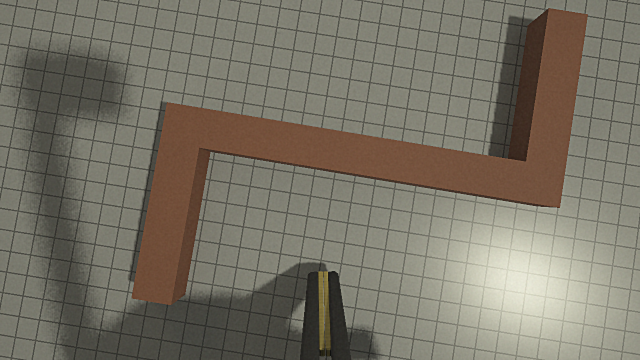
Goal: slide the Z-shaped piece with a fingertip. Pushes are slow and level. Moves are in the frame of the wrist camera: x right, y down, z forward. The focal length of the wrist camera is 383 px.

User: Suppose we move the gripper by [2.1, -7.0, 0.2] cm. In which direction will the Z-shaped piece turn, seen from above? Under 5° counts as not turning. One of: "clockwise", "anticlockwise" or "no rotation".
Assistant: no rotation

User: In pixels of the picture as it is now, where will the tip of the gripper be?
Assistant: [374, 98]

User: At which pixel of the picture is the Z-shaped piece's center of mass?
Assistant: [360, 156]

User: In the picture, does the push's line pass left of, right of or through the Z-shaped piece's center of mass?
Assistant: Through it

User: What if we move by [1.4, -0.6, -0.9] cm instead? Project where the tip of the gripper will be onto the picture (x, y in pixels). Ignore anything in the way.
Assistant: [360, 264]

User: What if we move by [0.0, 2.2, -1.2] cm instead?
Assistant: [324, 343]

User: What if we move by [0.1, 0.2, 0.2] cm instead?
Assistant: [325, 277]
